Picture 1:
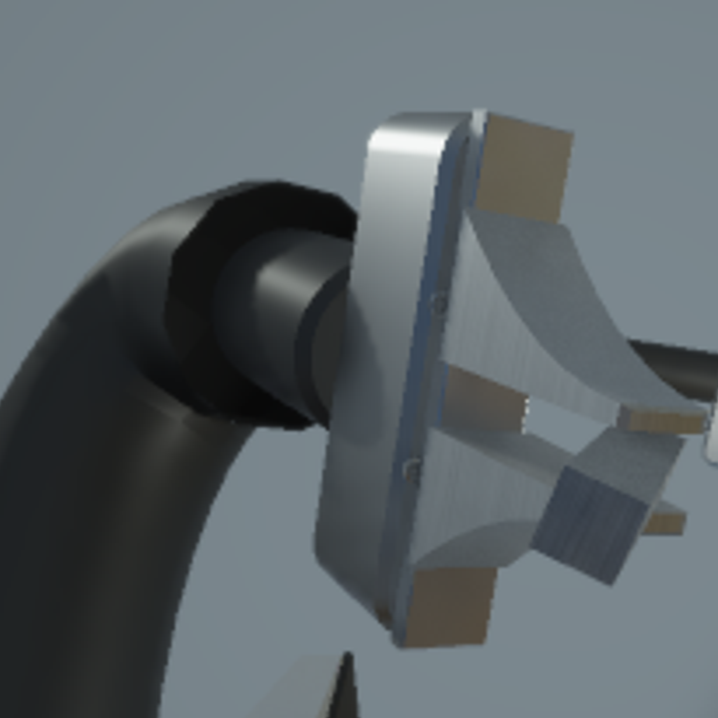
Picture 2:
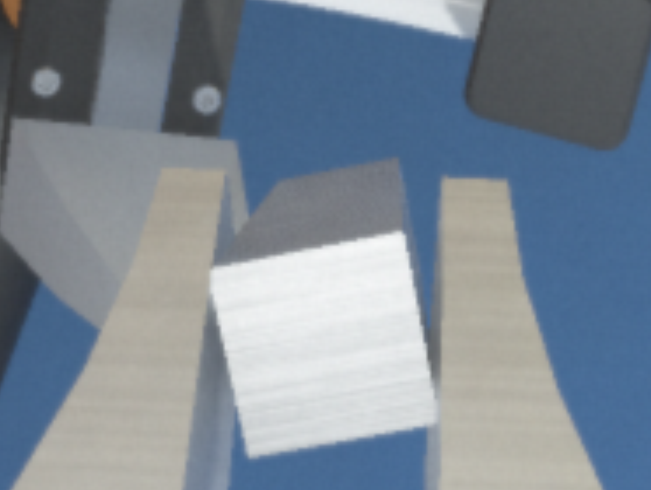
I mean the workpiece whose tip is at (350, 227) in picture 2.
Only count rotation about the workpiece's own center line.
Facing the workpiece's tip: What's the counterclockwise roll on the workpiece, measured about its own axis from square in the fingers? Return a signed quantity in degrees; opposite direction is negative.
-13.1
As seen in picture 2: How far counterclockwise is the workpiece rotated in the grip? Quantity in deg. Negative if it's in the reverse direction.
13.1
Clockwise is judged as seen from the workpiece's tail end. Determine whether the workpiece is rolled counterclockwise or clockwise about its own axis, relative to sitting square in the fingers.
counterclockwise
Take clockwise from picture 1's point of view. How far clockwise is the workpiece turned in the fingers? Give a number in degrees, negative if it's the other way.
13.1
